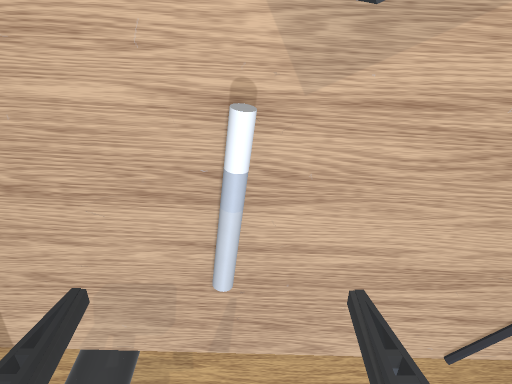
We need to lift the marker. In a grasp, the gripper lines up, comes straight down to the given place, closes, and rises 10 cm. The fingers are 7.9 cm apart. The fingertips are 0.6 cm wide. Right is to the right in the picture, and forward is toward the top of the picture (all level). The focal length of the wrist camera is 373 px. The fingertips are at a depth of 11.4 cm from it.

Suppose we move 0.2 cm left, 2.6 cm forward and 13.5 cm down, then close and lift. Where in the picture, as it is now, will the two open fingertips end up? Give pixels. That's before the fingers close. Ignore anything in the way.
(164, 93) and (298, 95)

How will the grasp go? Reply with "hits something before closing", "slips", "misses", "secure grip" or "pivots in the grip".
misses

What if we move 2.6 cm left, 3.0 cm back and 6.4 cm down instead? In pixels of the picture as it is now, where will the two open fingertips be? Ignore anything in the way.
(100, 245) and (260, 246)

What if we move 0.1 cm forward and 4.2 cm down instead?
(128, 215) and (325, 216)

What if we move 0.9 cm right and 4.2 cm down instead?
(150, 218) and (346, 220)

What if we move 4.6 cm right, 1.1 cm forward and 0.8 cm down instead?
(239, 249) and (493, 251)

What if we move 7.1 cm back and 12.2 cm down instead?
(180, 240) and (296, 240)

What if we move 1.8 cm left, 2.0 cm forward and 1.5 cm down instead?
(34, 213) and (287, 215)

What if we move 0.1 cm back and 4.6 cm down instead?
(132, 214) and (323, 215)

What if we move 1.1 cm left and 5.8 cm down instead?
(115, 198) and (295, 200)
